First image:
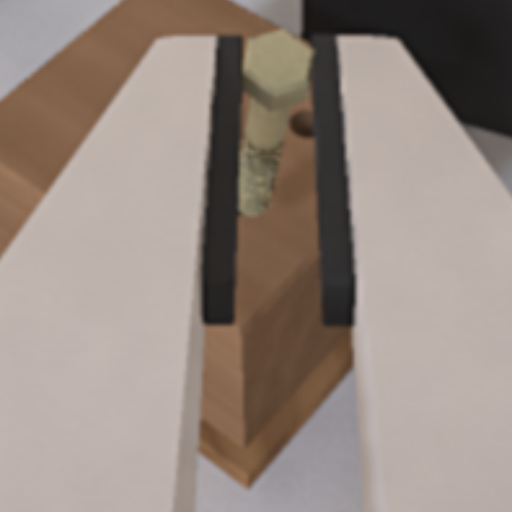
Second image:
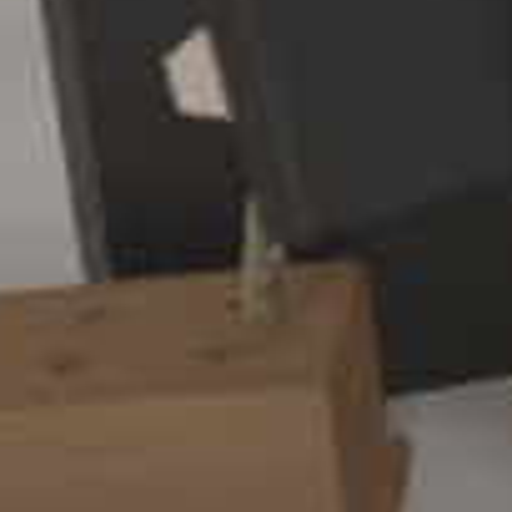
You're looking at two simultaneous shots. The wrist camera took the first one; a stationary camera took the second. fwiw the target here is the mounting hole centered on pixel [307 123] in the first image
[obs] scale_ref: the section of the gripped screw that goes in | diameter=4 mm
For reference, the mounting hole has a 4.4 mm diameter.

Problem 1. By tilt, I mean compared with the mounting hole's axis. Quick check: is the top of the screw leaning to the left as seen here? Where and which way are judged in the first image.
No.

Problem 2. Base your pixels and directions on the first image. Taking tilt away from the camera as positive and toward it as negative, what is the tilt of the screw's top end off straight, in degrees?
-14°

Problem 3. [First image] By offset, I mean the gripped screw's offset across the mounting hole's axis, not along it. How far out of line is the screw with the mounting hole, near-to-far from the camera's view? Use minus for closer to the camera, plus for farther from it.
-15 mm

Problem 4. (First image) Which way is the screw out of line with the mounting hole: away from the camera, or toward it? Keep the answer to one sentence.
It is out of line toward the camera.

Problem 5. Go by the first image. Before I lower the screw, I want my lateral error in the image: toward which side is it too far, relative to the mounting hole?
The left.
